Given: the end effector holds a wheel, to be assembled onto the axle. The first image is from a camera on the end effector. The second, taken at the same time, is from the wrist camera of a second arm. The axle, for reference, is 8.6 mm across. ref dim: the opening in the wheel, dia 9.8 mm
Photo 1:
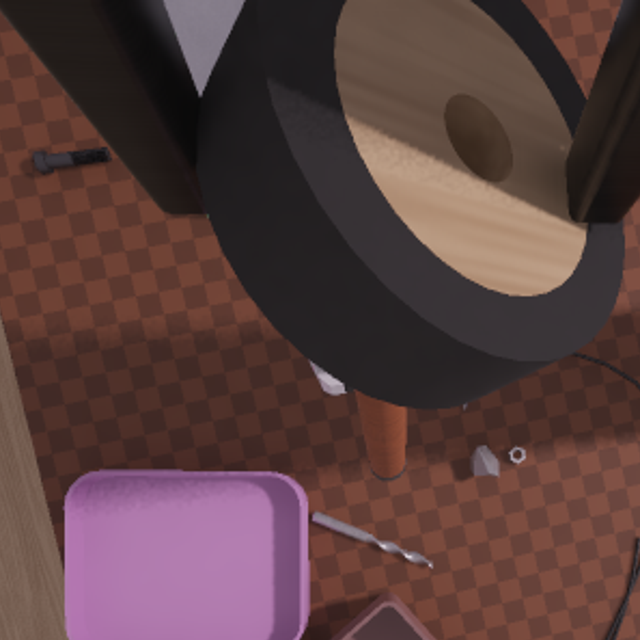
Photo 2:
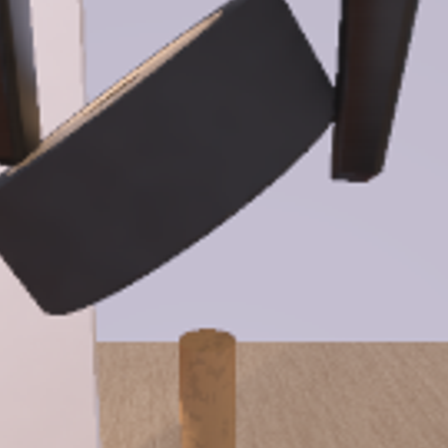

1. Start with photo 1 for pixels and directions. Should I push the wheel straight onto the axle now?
No. Swing the wheel's rear end 34.0° left, pivoting on its leading end. Move the wheel 3 mm left and 2 mm farther from the camera. Then guide it straight on.
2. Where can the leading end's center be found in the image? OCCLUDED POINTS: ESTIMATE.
(390, 224)
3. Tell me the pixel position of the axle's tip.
(371, 281)
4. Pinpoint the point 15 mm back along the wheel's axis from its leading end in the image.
(463, 154)
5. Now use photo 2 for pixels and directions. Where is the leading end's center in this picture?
(187, 208)
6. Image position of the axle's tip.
(207, 340)
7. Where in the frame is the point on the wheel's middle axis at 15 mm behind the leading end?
(124, 112)
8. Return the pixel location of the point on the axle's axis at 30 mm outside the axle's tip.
(206, 127)
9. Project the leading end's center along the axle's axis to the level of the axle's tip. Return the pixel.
(189, 332)
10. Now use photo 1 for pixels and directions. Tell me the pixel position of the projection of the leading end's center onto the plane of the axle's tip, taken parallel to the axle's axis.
(392, 295)
